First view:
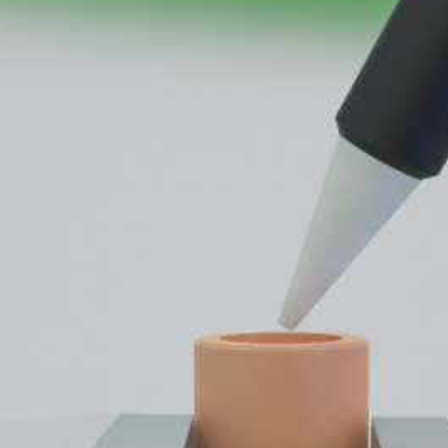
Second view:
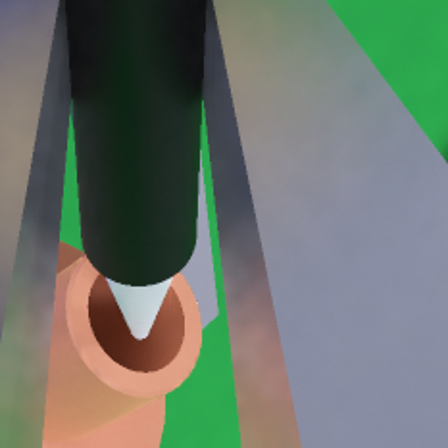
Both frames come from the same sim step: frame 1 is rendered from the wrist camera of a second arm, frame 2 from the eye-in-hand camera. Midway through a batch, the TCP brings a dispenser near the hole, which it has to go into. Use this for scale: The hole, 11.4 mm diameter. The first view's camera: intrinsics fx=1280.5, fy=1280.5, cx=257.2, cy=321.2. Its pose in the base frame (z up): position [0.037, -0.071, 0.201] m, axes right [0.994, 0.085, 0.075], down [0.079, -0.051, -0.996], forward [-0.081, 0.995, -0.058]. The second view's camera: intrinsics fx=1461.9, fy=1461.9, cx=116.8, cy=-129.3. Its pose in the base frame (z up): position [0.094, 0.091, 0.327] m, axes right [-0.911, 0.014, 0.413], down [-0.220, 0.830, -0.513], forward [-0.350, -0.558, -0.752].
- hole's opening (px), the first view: [281, 337]
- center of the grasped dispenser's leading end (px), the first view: [285, 325]
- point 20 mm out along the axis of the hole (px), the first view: [280, 115]
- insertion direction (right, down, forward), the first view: [0.00, 1.00, 0.08]
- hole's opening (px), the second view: [137, 315]
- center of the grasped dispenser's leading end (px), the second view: [140, 331]
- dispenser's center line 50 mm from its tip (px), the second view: [136, 20]
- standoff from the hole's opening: 1.0 mm
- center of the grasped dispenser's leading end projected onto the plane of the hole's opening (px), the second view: [135, 334]
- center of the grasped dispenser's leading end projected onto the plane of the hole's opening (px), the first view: [285, 336]

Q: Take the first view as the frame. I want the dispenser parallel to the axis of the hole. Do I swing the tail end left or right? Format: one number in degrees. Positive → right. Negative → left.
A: -28.4

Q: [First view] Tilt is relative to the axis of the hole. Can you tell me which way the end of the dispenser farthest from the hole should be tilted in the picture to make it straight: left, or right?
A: Left

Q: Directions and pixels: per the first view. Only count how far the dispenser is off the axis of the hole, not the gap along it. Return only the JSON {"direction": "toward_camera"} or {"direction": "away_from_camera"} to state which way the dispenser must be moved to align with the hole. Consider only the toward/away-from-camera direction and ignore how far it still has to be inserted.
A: {"direction": "toward_camera"}

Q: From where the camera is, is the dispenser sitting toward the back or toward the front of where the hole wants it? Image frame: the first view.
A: back

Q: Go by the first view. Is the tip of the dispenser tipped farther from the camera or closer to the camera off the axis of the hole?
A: farther

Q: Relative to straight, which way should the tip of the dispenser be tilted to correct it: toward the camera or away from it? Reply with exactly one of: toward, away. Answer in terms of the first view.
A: toward
